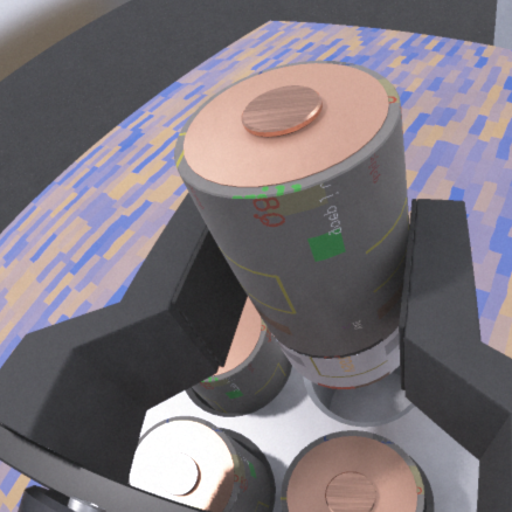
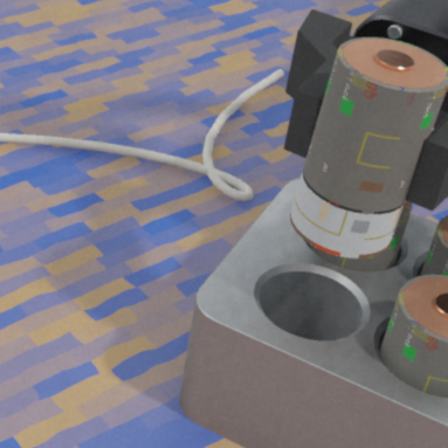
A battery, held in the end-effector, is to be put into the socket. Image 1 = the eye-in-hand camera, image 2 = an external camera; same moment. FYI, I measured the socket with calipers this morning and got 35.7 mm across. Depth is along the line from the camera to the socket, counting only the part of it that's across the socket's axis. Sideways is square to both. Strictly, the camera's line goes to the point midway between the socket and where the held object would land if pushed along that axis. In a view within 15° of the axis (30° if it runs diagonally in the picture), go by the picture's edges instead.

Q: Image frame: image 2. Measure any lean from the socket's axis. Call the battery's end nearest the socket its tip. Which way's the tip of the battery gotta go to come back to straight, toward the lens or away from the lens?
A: Away
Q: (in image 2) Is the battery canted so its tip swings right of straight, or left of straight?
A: Left
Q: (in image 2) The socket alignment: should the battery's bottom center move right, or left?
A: Left
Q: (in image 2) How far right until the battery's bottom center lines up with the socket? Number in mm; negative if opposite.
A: -2.7
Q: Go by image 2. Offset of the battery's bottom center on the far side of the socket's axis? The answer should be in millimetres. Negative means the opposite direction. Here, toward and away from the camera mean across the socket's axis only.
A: +3.2
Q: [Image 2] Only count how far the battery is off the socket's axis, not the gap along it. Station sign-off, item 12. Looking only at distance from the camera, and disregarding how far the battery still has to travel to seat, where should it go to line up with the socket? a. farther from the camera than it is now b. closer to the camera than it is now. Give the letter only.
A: b
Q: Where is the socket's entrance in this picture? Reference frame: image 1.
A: (366, 366)
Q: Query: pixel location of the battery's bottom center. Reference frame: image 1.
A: (347, 326)
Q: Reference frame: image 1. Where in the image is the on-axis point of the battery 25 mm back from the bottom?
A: (328, 266)
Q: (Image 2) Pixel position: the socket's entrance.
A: (311, 300)
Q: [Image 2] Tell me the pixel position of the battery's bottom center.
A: (339, 227)
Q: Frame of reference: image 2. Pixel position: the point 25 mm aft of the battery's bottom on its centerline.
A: (360, 164)
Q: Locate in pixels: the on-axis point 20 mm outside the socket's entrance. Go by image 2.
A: (323, 255)
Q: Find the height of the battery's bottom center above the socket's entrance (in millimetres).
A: 30.6
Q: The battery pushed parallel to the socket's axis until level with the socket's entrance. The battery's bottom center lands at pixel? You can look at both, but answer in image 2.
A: (320, 296)
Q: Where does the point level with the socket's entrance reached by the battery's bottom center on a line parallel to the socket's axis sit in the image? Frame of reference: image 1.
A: (359, 377)
